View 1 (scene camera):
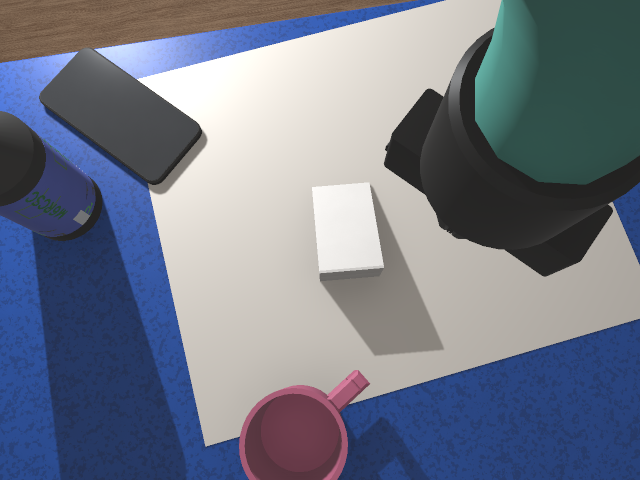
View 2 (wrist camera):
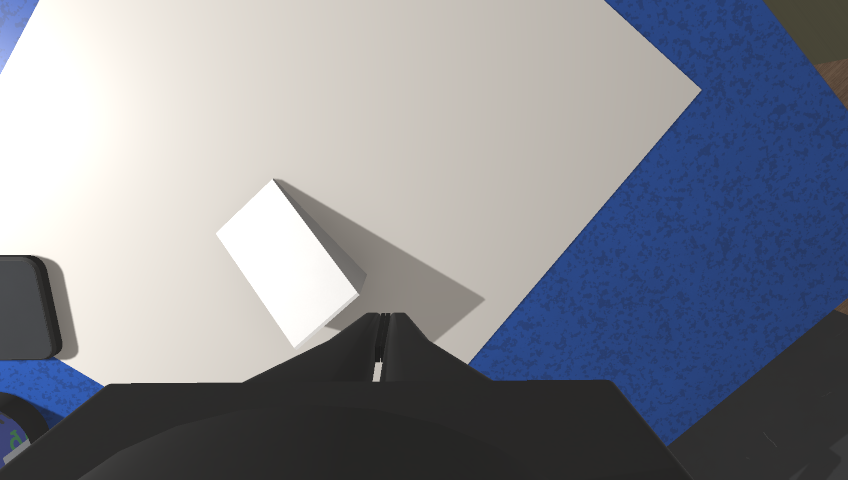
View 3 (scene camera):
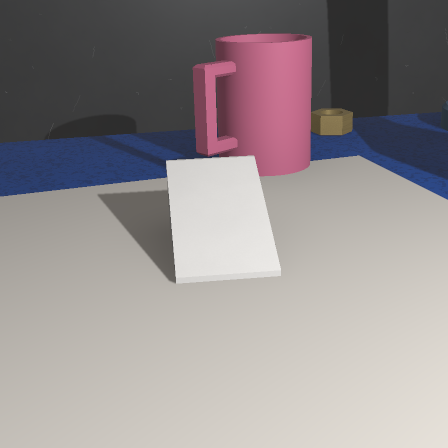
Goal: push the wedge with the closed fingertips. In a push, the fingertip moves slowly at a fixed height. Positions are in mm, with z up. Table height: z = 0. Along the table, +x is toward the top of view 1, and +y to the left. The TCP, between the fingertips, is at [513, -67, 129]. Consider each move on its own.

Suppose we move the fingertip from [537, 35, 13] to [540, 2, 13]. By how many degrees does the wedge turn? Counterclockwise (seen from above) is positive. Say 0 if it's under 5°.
-8

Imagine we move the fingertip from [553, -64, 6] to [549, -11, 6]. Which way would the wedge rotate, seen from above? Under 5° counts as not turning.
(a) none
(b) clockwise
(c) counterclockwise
c

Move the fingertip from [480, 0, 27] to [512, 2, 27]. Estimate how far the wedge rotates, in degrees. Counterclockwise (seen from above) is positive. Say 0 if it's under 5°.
-13

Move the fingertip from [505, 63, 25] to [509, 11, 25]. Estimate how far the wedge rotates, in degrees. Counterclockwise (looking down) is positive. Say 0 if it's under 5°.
13

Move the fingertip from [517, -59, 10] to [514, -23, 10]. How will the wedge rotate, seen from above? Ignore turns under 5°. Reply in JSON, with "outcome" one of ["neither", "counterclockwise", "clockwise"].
{"outcome": "clockwise"}

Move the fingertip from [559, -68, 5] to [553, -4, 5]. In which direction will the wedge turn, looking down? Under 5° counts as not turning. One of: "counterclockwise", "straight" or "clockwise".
counterclockwise
